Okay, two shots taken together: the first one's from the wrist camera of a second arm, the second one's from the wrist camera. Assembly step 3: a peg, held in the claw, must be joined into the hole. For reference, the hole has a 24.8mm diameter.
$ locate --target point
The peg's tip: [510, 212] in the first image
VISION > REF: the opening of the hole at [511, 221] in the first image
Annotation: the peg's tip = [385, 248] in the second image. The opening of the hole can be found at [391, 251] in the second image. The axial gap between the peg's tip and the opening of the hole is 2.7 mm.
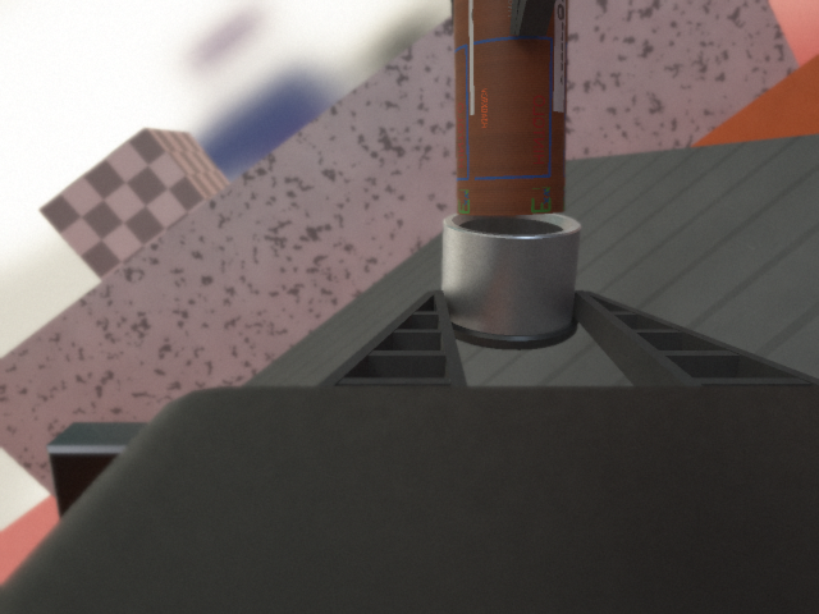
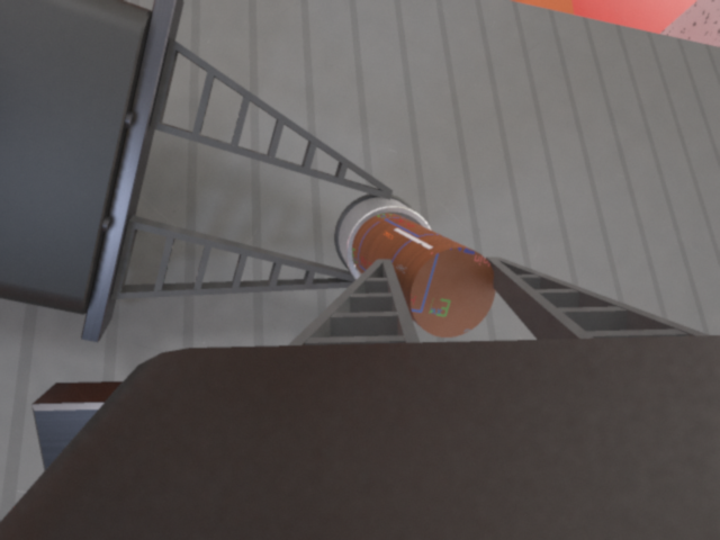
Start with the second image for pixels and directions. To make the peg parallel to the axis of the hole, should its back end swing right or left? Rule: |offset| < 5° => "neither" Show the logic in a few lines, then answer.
Tip at [385, 248]
50 mm back along its center line: [451, 291]
If it were straight, that would be at [424, 291]
The difference has a component of 27.8 px right
At about 3.71 px/mm, that's 27.8 / 3.71 = 7.5 mm
Its back end leans asin(7.5 / 50) = 9° that way, so its tip points left
Answer: Left

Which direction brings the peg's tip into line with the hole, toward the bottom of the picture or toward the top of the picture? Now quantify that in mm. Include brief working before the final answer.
Tip at [385, 248], hole at [391, 251]
Gap along the axis ≈ 2.7 mm
Pushed straight in, it lands at [384, 246]
Its miss has a component of 5.2 px toward the top of the picture
Scale that way ≈ 2.75 px/mm
Offset = 5.2 / 2.75 = 1.9 mm
Answer: Down, 1.9 mm
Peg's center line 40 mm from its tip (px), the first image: [510, 27]
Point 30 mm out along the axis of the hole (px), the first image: [519, 87]
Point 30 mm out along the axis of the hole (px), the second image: [412, 274]
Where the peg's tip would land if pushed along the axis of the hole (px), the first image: [509, 224]
